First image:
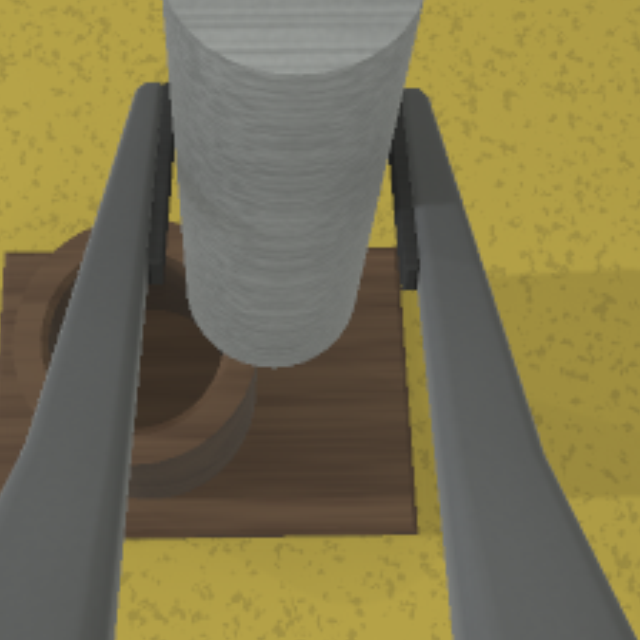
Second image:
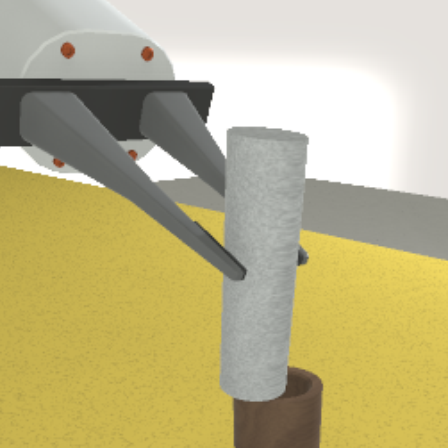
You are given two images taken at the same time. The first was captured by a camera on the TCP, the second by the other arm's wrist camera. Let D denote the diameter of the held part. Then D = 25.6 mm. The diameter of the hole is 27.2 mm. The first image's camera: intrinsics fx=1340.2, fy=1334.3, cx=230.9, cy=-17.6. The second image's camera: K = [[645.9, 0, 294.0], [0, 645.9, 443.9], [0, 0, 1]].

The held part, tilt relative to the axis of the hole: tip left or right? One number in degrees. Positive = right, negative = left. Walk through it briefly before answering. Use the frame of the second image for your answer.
Tip at (252, 384)
50 mm back along its center line: (260, 257)
If it were straight, that would be at (251, 254)
The difference has a component of 9.0 px right
At about 2.88 px/mm, that's 9.0 / 2.88 = 3.1 mm
Its top leans asin(3.1 / 50) = 4° that way, so its tip points left
Answer: -4
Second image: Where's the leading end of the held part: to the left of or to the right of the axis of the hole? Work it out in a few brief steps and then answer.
Tip at (252, 384), hole at (277, 383)
Gap along the axis ≈ 8.0 mm
Pushed straight in, it lands at (252, 403)
Its miss has a component of 24.8 px left
Scale that way ≈ 2.46 px/mm
Offset = 24.8 / 2.46 = 10.1 mm
Answer: Left
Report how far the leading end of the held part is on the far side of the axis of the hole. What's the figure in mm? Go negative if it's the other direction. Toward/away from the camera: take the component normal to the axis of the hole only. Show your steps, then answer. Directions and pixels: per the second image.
The second image: tip at (252, 384), hole at (277, 383)
The first image: tip at (271, 283), hole at (136, 335)
Let g be the gap along the axis, d the offset away from the second image's camera, and s the offset to the right in the second image
s ≈ -10.1 mm
In the second image it looks -0.8 mm out along the axis: 0.91 g + 0.42 d + 0.01 s = -0.8
In the first image it looks 21.6 mm across the axis (right is positive): -0.9 d - 0.43 s = 21.6
Solving: g = 8.1 mm, d = -19.2 mm
Answer: -19.2
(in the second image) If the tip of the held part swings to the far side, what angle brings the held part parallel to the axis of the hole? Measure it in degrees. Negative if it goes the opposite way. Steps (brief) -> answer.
If it were straight, the held part would be seen about 65° from end-on
It's seen about 61° from end-on
Its top leans 65 - 61 = 4° to the near side, so its tip points to the far side
Answer: -4
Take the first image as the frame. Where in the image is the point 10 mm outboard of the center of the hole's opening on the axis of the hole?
(131, 320)
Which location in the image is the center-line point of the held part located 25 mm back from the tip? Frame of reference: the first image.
(276, 219)
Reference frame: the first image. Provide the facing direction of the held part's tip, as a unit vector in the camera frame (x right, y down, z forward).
[0.00, 0.54, 0.84]
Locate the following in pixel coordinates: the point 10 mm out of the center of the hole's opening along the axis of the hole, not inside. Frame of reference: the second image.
(278, 361)
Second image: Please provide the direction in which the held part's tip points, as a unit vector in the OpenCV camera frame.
[-0.09, 0.83, 0.55]
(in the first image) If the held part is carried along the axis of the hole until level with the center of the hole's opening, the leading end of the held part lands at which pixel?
(270, 296)
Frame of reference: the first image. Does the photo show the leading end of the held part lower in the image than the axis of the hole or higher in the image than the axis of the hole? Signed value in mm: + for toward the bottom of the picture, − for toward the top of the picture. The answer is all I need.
-6.0
